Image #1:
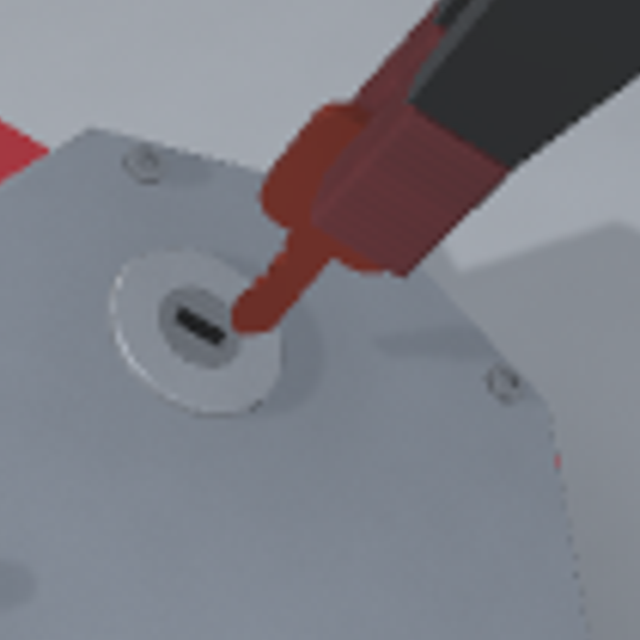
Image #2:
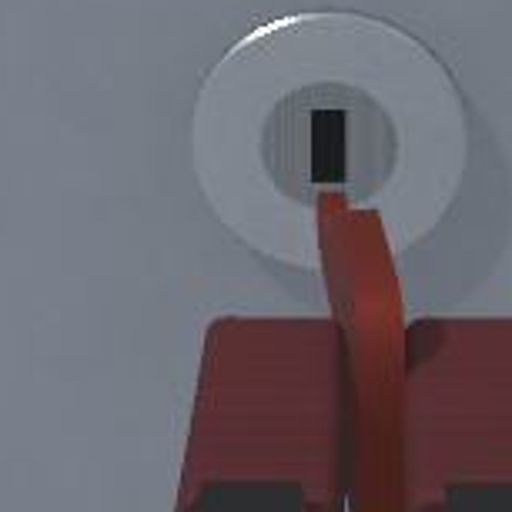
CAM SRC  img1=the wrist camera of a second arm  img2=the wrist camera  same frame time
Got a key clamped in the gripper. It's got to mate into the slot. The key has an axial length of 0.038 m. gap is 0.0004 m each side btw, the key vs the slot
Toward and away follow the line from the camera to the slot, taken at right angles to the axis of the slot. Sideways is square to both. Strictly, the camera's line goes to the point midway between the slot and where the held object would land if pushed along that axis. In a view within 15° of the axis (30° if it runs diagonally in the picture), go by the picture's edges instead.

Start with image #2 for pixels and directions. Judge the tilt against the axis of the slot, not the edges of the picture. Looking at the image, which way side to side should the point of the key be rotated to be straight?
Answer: Right
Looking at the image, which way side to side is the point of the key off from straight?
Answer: Left
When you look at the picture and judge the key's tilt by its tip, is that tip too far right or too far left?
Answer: The tip is too far left.
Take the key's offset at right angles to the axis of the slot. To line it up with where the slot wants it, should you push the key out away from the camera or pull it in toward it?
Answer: Pull in
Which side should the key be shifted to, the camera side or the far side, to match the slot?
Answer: The camera side, 4.0 mm.
